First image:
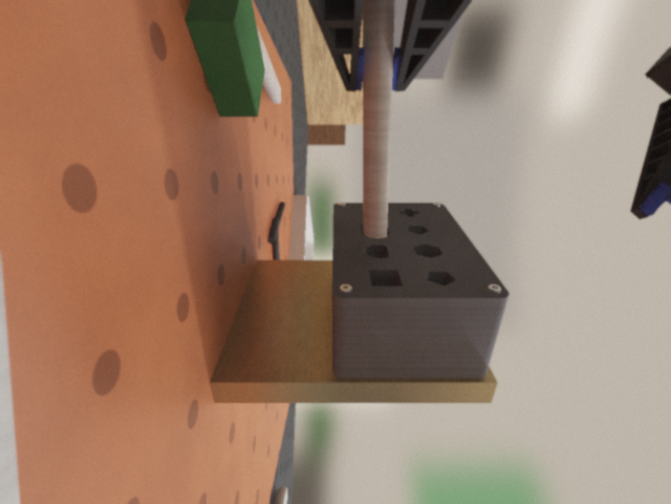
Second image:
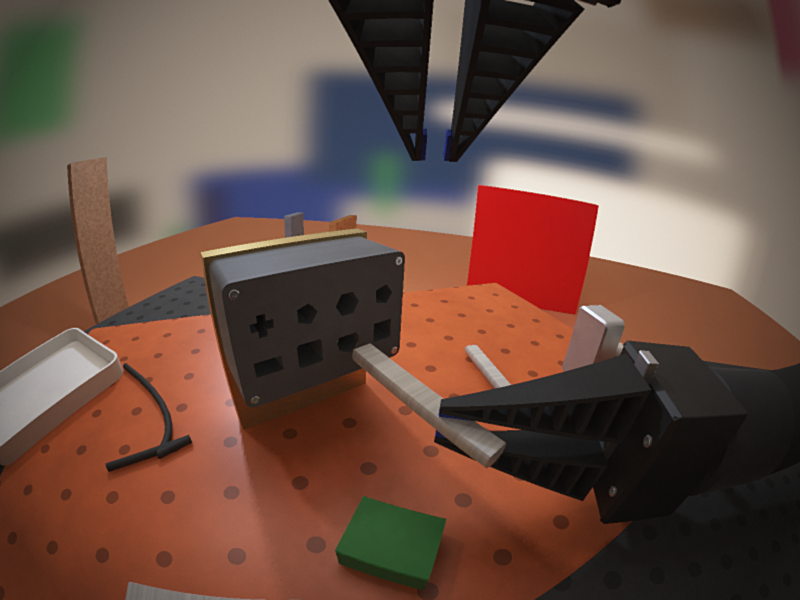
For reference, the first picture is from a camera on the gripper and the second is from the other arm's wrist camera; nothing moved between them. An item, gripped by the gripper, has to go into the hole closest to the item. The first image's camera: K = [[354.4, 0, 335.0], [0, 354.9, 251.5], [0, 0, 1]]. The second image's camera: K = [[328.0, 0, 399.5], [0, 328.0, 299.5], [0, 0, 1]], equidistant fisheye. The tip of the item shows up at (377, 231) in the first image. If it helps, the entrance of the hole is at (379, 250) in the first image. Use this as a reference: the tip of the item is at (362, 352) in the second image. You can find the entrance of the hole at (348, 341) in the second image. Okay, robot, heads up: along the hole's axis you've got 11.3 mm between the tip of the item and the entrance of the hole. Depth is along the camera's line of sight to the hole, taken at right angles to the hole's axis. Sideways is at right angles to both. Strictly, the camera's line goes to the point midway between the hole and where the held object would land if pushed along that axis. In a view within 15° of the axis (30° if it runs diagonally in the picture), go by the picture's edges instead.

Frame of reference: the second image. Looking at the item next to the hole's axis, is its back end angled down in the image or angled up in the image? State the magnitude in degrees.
0°

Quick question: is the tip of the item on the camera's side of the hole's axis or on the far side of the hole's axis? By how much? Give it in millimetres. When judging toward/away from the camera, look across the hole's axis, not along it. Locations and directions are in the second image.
Far side, 2.7 mm

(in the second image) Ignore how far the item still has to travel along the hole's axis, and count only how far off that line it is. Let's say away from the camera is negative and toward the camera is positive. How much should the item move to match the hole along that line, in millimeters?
+2.7 mm

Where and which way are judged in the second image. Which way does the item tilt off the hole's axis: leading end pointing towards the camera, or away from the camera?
Towards

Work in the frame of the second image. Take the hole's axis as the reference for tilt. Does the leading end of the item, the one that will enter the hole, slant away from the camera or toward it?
toward
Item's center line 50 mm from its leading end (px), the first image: (379, 118)
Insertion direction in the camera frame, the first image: [0.00, 0.88, 0.48]
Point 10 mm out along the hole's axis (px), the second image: (357, 349)
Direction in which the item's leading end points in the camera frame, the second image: [-0.65, -0.37, 0.66]
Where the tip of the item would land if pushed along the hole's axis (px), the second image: (351, 343)
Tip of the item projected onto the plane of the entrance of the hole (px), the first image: (375, 252)

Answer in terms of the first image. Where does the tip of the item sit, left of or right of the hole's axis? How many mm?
Left, 1.5 mm

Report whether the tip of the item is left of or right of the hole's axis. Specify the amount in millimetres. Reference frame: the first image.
Left, 1.5 mm

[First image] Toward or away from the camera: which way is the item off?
Toward the camera

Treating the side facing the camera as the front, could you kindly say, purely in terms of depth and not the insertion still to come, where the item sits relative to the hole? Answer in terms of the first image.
In front of it
